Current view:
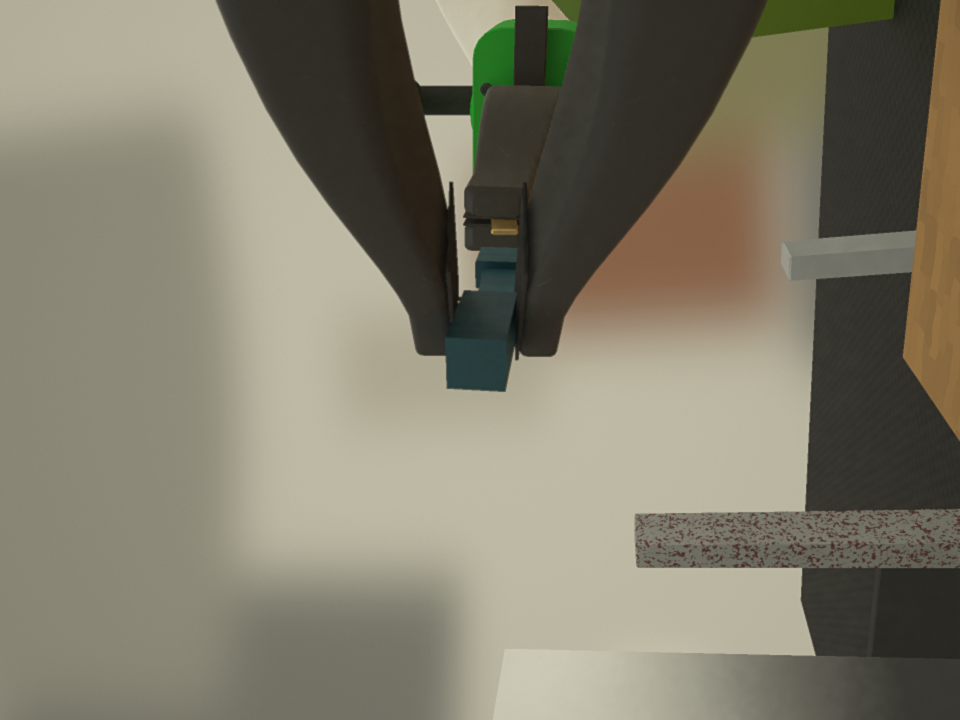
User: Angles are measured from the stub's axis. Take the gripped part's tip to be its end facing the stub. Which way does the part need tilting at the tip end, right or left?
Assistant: Left
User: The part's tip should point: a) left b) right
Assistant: a
